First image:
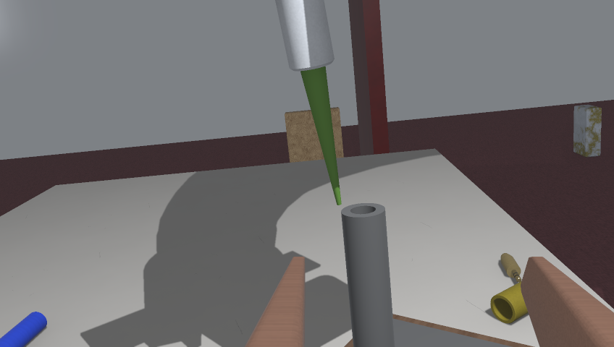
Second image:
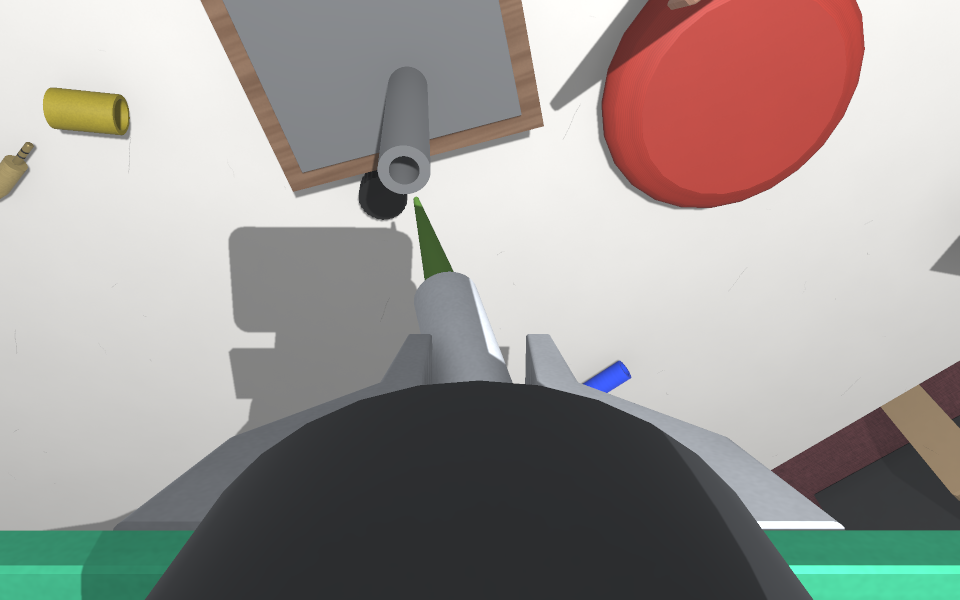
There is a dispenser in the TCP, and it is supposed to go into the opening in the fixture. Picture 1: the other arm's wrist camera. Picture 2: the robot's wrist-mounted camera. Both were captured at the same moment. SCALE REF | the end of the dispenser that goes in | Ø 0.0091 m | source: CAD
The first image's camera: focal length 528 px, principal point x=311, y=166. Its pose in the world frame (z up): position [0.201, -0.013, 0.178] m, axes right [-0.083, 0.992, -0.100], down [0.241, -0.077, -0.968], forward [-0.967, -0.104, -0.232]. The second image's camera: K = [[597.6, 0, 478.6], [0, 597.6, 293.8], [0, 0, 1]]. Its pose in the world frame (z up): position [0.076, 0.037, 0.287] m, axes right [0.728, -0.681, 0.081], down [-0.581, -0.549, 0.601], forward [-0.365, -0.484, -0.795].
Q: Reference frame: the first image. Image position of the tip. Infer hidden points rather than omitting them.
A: x=339, y=204
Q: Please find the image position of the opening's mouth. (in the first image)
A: x=363, y=209
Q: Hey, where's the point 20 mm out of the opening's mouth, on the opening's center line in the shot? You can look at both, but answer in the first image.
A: x=358, y=157
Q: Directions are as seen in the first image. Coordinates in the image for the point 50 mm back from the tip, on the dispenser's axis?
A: x=314, y=76
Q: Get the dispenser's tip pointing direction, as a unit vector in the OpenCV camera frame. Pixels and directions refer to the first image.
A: [0.19, 0.92, 0.33]
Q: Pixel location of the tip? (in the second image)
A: x=416, y=199
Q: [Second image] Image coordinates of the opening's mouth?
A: x=404, y=170
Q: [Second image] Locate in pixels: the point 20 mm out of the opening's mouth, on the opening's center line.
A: x=402, y=201
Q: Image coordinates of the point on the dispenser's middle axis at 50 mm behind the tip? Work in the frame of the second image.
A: x=442, y=288
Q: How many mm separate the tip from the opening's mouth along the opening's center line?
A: 1.5 mm
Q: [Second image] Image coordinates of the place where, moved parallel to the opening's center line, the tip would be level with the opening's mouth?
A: x=416, y=196
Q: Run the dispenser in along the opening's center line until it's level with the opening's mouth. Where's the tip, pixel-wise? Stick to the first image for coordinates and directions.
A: x=339, y=208
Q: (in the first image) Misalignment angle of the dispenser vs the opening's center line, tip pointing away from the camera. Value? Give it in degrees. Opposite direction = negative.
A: 6.2
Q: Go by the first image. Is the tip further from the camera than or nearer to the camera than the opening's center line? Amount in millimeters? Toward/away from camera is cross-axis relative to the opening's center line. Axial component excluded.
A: further, 4.5 mm
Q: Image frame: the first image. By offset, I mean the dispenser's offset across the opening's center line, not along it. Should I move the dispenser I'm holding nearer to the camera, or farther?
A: I should move it nearer.
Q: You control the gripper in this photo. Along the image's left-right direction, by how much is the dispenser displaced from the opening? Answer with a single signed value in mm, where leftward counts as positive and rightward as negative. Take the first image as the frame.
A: +8.7 mm
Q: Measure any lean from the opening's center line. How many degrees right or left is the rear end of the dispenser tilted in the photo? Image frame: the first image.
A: 5.1° left.
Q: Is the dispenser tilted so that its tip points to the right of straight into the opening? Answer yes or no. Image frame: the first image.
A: yes
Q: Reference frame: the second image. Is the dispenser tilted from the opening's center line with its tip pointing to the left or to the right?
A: left
